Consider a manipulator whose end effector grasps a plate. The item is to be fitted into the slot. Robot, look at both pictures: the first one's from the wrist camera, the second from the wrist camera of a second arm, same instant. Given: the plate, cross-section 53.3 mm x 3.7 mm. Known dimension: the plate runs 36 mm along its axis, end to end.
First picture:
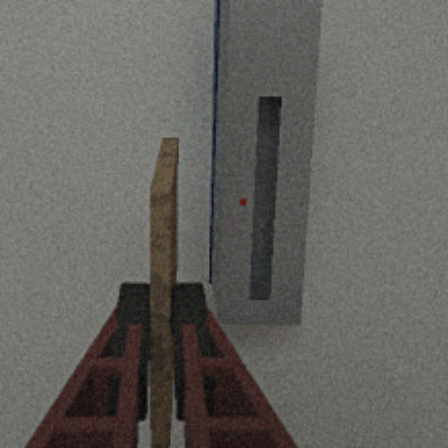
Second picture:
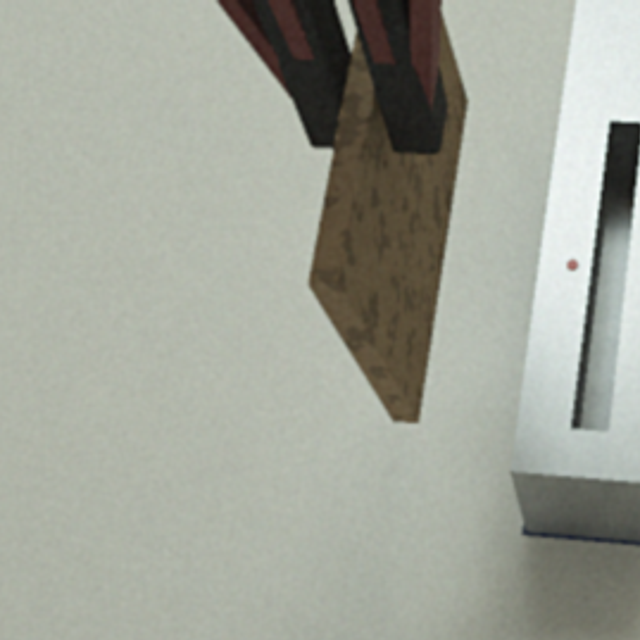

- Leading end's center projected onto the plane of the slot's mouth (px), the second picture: (444, 296)
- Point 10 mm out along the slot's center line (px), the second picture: (607, 229)
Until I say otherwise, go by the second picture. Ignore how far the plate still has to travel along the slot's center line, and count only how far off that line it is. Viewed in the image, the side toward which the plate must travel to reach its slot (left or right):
Right
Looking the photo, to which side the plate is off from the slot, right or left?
Left
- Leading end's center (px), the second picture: (432, 255)
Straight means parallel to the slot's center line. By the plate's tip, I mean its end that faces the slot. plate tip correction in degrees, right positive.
-4
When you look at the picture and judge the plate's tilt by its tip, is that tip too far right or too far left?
The tip is too far right.
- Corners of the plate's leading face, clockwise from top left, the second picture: (444, 101), (468, 102), (419, 424), (393, 422)
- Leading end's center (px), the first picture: (169, 243)
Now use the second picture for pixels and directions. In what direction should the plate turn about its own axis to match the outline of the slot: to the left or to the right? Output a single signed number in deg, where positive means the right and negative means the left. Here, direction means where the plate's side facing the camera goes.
-1
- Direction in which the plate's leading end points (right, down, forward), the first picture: [0.06, -0.23, 0.97]
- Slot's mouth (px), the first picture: (264, 202)
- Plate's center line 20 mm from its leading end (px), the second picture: (396, 168)
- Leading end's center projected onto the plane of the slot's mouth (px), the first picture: (169, 226)
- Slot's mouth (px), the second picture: (609, 268)
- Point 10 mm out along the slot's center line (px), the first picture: (272, 215)
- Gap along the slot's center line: 11.0 mm
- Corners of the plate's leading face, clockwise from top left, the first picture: (162, 137), (178, 137), (176, 341), (162, 340)
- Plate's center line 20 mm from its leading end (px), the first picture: (165, 284)
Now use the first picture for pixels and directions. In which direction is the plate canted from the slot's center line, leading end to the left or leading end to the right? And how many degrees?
4° right
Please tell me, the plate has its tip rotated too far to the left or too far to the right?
Too far to the right.
